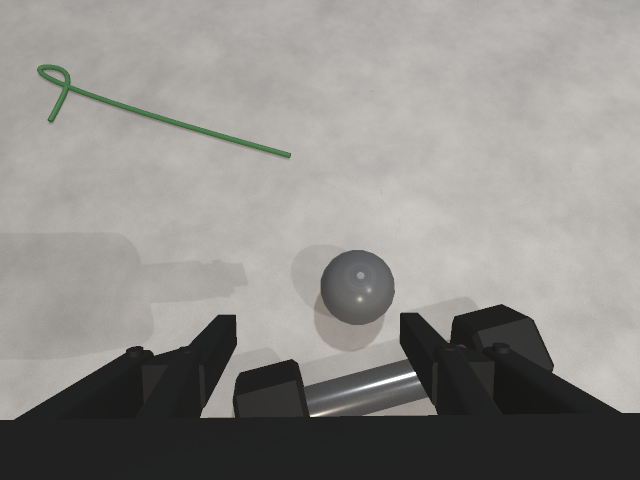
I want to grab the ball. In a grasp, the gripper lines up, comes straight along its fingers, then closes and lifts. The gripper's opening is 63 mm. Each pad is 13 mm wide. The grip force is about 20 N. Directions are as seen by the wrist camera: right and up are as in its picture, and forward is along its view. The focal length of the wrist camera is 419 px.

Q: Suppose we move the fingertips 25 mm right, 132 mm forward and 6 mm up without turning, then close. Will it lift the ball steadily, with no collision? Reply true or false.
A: true

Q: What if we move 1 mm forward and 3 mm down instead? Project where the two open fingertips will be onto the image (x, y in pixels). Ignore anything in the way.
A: [237, 336] and [399, 334]

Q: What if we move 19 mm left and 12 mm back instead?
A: [176, 337] and [352, 335]
